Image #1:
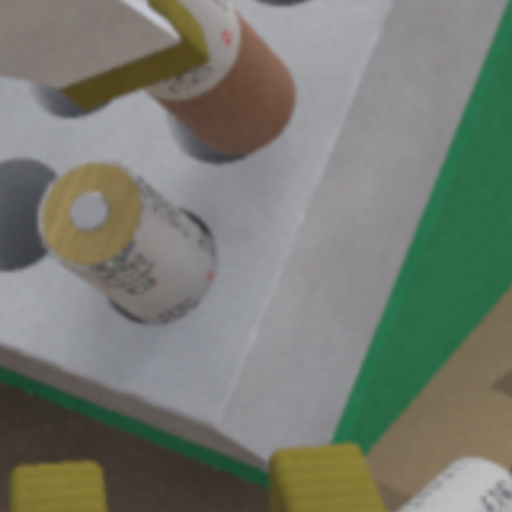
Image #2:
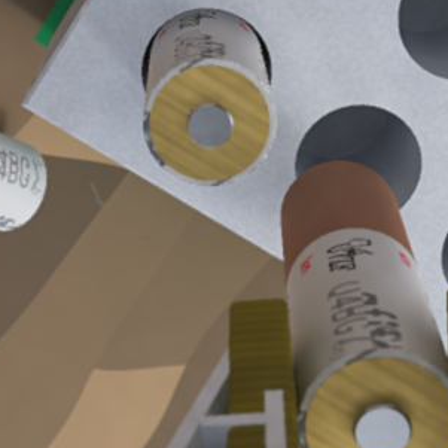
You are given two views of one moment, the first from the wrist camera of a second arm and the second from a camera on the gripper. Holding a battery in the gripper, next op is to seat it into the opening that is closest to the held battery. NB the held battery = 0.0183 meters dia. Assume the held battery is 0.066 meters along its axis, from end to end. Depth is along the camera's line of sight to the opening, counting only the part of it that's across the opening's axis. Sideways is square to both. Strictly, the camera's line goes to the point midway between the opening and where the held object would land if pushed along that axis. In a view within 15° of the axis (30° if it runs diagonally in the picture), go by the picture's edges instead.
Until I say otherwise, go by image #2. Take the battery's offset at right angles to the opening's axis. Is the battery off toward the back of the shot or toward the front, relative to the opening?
Toward the back
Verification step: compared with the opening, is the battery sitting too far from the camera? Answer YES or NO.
YES
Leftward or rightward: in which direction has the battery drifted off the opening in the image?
Leftward
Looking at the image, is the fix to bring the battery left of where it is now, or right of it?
The fix is to bring it right.
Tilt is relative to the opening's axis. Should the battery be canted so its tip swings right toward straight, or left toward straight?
Left
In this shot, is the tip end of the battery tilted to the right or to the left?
It's tilted to the right.
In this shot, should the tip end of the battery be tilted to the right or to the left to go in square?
It should be tilted to the left.
